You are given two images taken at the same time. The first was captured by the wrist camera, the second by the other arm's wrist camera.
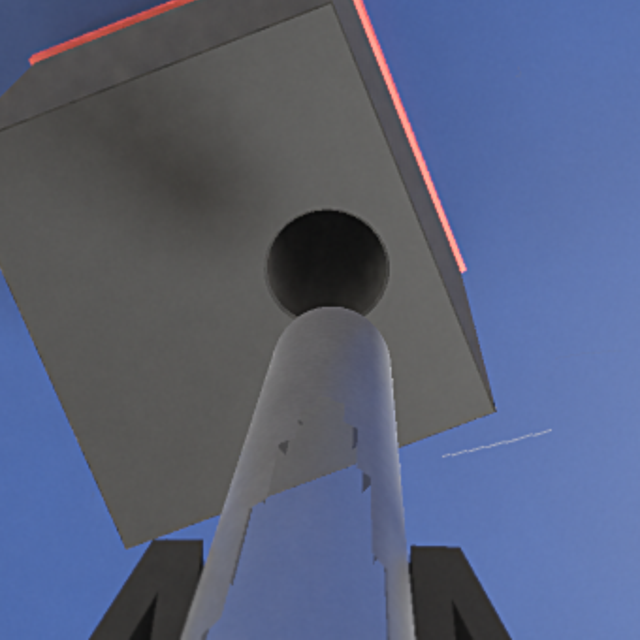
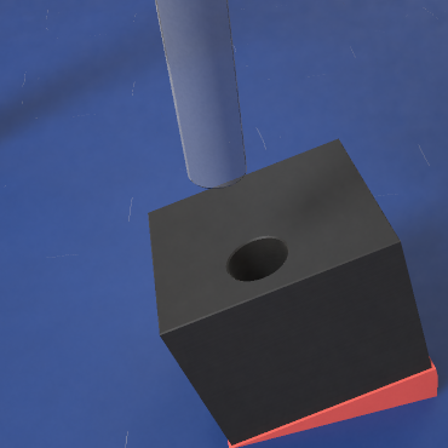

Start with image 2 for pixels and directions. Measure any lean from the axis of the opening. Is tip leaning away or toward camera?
away
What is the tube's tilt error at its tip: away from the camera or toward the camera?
The tip is off by 5° away from the camera.
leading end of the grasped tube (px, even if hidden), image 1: (331, 366)
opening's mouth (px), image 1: (326, 268)
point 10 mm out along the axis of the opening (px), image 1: (326, 294)
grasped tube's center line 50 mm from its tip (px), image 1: (318, 485)
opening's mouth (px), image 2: (257, 257)
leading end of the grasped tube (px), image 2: (217, 173)
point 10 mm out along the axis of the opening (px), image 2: (246, 234)
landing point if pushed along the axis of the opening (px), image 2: (256, 259)
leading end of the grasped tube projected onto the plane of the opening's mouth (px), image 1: (331, 269)
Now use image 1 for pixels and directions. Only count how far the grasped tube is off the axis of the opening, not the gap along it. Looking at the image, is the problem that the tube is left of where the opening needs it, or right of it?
It's right of it.
